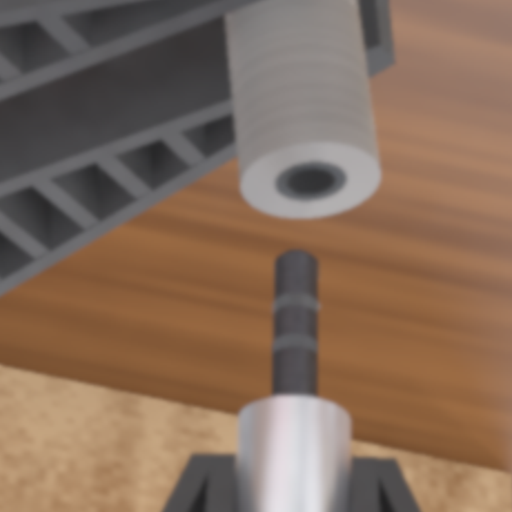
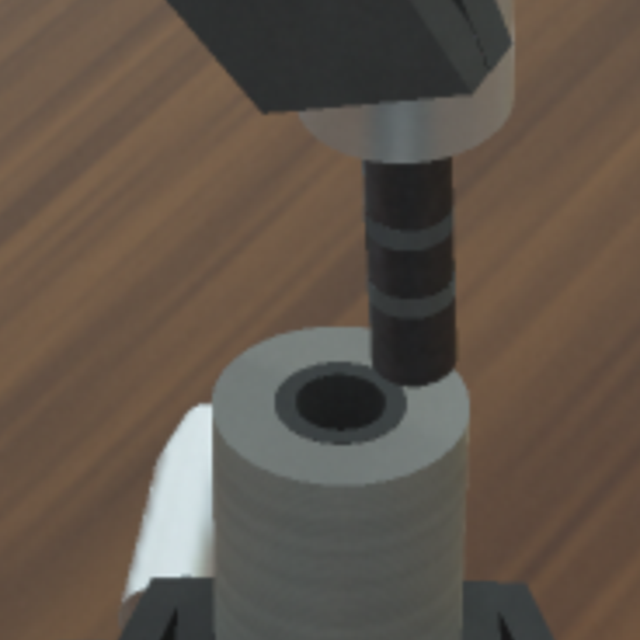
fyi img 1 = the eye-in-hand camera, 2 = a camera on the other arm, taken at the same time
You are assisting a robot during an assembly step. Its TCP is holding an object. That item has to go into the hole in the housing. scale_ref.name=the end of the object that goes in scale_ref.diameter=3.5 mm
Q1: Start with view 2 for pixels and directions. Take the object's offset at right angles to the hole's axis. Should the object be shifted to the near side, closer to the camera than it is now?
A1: No
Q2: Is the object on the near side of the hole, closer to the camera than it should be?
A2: Yes
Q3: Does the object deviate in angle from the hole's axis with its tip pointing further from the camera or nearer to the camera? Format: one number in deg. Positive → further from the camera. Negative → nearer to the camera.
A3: 6
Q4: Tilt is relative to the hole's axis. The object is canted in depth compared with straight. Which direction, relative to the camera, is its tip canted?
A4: Away from the camera
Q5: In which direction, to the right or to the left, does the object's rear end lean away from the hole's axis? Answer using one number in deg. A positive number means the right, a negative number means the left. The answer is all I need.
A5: -3
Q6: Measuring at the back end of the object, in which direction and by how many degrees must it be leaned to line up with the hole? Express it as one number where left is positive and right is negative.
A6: -3°
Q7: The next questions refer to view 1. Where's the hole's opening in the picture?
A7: x=310, y=181
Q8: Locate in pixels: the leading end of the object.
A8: x=296, y=257
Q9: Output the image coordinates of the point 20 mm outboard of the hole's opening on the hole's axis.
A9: x=337, y=415
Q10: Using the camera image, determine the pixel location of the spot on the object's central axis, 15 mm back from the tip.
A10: x=293, y=433
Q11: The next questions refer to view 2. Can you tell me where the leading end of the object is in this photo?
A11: x=414, y=367
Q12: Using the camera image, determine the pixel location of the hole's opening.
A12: x=340, y=403
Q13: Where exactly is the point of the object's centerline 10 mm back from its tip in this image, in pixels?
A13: x=407, y=176
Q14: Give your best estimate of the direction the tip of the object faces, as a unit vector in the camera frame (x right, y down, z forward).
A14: [0.06, 0.81, 0.59]
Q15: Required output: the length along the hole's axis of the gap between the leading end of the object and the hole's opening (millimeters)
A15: 4 mm
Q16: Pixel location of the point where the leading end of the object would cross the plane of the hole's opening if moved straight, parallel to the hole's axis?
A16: x=412, y=450
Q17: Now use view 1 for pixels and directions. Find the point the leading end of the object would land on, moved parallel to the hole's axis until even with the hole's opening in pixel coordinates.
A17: x=291, y=210
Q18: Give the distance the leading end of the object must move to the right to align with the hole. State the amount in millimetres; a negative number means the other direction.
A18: 2
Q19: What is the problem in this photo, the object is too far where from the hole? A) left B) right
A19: A
